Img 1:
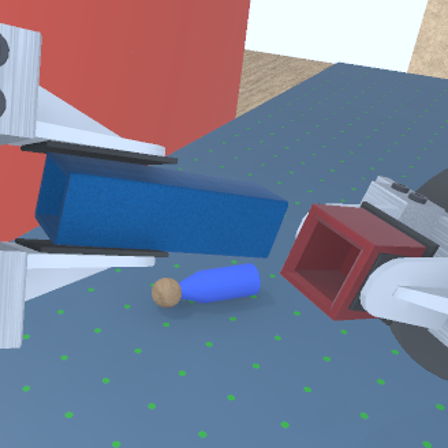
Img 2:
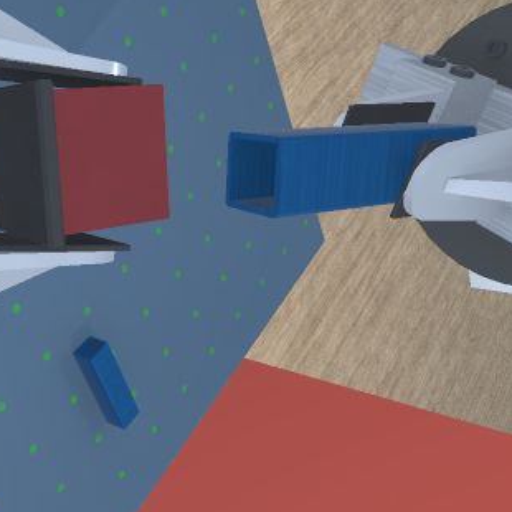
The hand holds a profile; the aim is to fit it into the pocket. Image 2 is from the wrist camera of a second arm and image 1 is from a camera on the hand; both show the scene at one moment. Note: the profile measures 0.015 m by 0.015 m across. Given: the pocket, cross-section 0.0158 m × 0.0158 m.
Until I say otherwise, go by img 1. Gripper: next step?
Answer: Swing the profile's tail end 2° down in the image, pivoting on its tip. Roll it 5° clockwise, as seen from its tail end. Move the profile 10 mm down in the image and 2 mm closer to the camera. Then push it straight in.
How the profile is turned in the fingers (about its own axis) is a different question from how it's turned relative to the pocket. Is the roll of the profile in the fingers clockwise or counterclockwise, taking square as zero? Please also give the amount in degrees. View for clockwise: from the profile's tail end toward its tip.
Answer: 19° clockwise
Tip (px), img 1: (259, 219)
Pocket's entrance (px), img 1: (321, 260)
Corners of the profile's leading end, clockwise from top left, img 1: (252, 180), (289, 202), (266, 260), (232, 234)
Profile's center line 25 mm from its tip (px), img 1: (174, 210)
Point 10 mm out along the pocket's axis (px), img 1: (294, 260)
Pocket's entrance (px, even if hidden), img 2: (132, 151)
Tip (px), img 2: (252, 173)
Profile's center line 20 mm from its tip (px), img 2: (329, 167)
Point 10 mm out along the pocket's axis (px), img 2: (177, 146)
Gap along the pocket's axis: 21 mm
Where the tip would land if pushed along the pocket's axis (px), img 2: (158, 186)
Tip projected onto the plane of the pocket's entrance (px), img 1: (319, 223)
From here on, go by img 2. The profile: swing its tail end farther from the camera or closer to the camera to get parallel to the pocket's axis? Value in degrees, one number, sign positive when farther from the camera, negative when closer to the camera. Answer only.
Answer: 1
